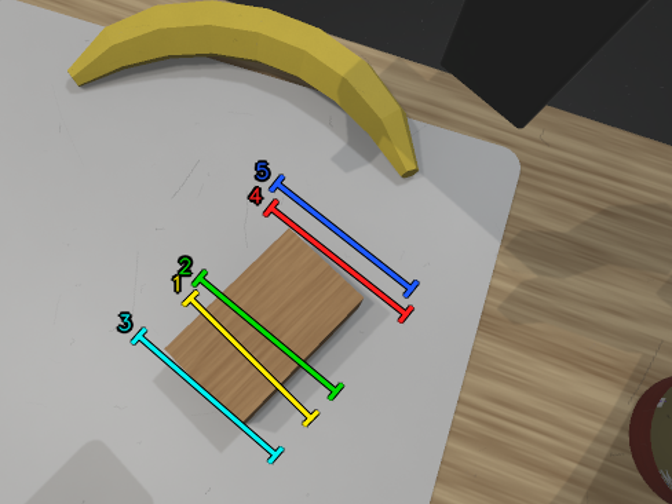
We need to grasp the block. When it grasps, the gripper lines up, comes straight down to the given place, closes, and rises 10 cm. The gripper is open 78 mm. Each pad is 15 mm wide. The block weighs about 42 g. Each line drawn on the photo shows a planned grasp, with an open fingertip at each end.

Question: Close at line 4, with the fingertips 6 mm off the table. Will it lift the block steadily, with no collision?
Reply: No.
